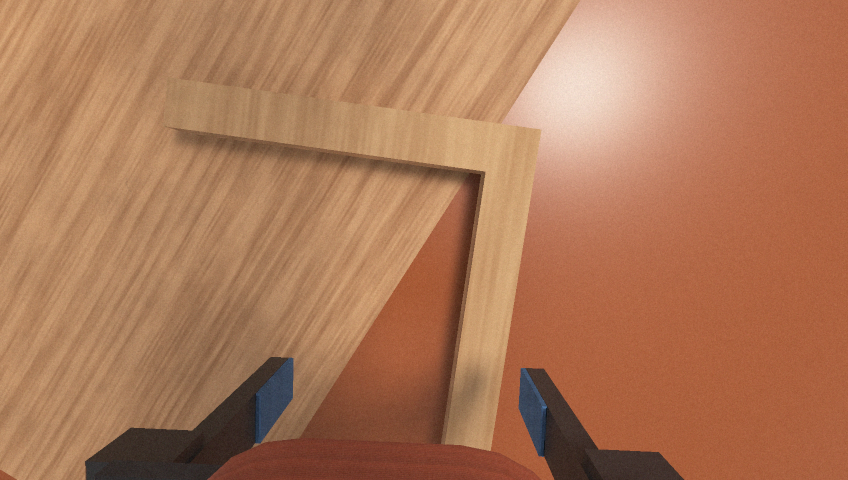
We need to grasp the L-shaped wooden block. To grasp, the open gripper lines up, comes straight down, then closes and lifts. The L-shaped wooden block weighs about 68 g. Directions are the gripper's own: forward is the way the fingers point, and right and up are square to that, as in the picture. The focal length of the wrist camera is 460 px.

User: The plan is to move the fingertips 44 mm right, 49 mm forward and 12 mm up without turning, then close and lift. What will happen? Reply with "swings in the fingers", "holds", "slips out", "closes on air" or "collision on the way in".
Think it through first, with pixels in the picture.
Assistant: Open fingertips: (424, 315) and (599, 322)
Their height above the table: 10 mm
Way in: clear.
The fingers overlap it by 8 mm from their tips.
Width at the pads: 20 mm
Once gripped, the pads press on it head-on.
Weight: about 68 g
Center of mass: (415, 223), 53 mm horizontally from the middle of where it's gripped
The pads can hold that.
Answer: holds

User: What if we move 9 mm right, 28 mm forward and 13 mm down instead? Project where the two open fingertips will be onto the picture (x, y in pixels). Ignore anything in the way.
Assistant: (335, 383) and (526, 391)

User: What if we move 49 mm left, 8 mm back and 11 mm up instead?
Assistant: (138, 348) and (375, 359)

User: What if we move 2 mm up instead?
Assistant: (293, 373) and (519, 383)
